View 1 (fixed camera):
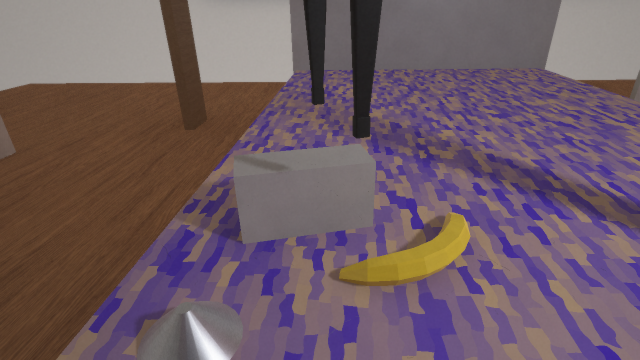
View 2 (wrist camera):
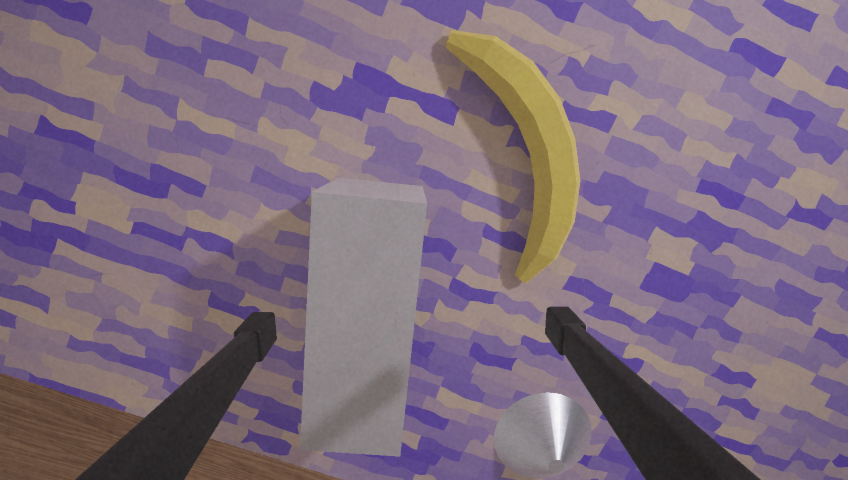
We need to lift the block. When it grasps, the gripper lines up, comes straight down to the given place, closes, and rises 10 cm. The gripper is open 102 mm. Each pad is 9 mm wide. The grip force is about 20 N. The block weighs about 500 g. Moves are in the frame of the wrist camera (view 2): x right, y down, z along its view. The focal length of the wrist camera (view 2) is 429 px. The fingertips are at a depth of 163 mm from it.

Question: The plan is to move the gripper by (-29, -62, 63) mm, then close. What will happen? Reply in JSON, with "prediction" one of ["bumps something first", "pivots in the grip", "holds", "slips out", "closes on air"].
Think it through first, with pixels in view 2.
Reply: Open fingertips: (262, 182) and (457, 180)
Their height above the table: 47 mm
Way in: clear.
The fingers overlap it by 29 mm from their tips.
They meet a corner or a slope.
That's too steep for friction to hold.
Answer: {"prediction": "slips out"}

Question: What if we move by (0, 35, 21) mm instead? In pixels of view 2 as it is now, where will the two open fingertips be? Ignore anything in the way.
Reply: (293, 397) and (531, 391)

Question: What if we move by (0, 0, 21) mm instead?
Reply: (293, 316) and (531, 311)
